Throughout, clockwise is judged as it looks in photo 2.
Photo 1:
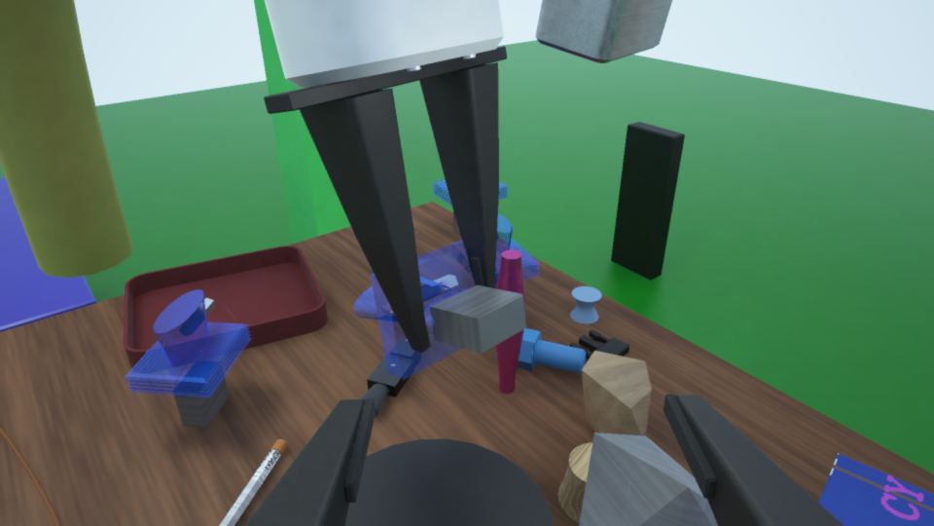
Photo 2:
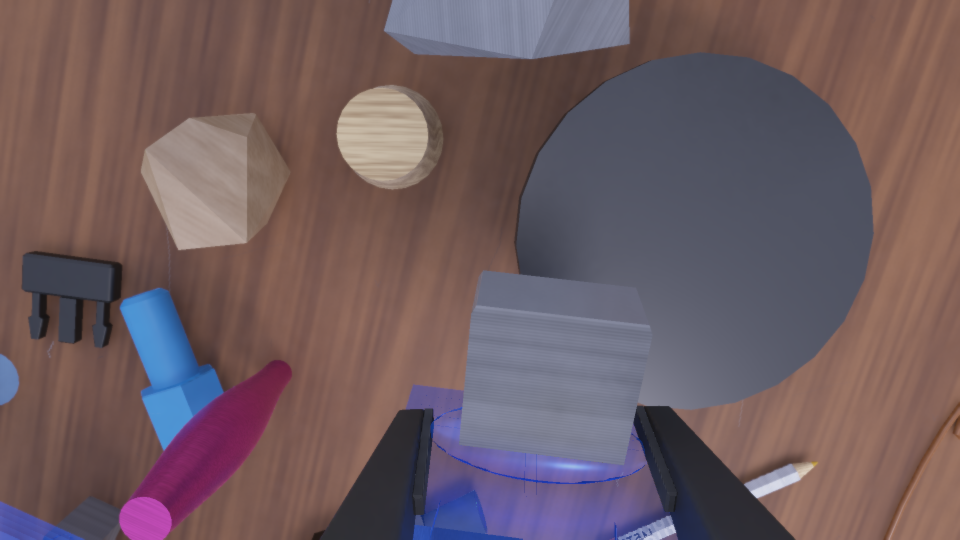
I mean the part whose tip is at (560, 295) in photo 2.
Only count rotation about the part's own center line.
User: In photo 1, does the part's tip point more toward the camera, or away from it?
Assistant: Toward
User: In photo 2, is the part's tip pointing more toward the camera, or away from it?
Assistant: Toward
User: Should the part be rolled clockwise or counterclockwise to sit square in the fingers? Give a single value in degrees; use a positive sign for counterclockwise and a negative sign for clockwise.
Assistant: 4
